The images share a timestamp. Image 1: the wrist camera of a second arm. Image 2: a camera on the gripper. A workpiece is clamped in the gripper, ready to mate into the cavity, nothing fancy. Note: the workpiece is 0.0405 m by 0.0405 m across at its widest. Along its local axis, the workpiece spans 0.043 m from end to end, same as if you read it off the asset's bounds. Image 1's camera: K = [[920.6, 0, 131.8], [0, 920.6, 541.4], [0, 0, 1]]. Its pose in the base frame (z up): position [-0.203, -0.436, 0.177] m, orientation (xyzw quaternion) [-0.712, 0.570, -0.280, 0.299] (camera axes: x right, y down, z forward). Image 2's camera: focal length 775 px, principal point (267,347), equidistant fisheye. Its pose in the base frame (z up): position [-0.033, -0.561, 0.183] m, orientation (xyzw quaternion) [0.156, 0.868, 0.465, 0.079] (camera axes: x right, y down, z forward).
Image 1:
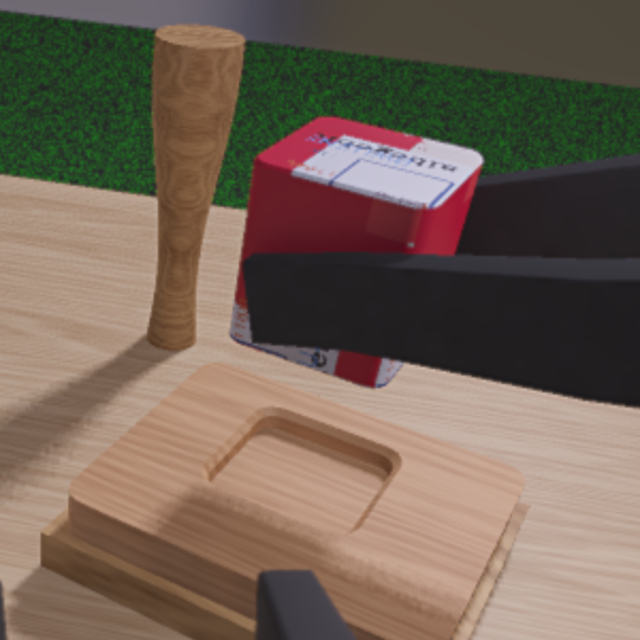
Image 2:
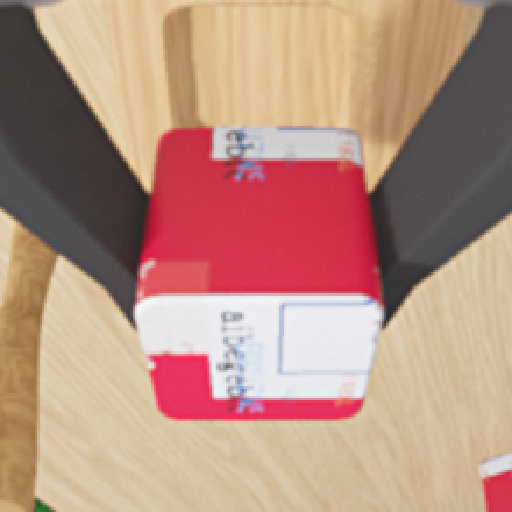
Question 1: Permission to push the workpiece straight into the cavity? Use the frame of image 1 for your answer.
Yes. It's lined up and straight, so slide it straight in.
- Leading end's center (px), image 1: (331,332)
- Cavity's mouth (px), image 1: (303,465)
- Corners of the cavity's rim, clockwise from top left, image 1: (267,406), (400,455), (345,534), (201,475)
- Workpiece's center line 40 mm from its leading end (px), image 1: (368,169)
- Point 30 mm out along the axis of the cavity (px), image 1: (324,371)
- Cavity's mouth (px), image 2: (259,80)
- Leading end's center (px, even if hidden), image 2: (259,197)
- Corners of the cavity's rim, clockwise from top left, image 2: (168,11), (349,11), (337,143), (180,144)
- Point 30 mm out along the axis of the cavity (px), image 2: (259,161)
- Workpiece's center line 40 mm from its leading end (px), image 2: (259,356)
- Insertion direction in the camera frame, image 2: [-0.01, -0.83, 0.56]
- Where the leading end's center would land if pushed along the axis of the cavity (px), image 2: (259,82)
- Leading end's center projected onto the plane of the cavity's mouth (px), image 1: (301,464)
